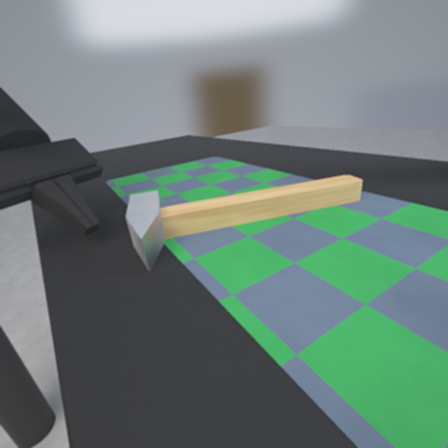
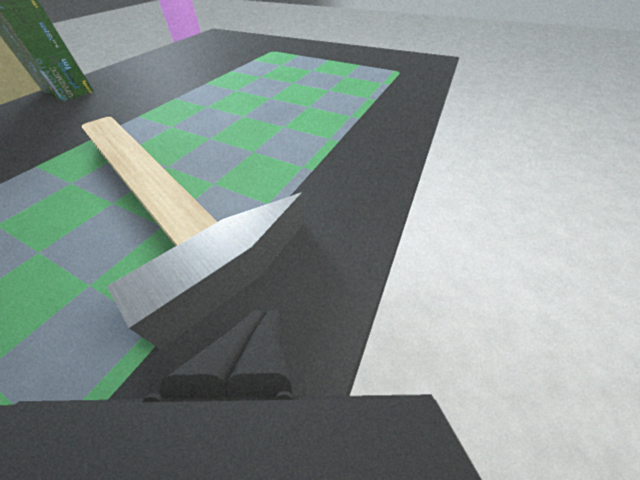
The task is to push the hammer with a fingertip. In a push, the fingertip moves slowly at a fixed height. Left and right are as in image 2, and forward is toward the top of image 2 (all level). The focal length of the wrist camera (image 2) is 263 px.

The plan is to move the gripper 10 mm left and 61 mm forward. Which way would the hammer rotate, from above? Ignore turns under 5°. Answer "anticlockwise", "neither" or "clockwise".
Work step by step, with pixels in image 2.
The push goes from (267, 322) to (264, 231).
In image 2, it goes mostly up.
The center of mass is at (205, 253).
The push's line passes right of the center of mass.
Pushing up, right of the center of mass, turns it counterclockwise.
Answer: anticlockwise
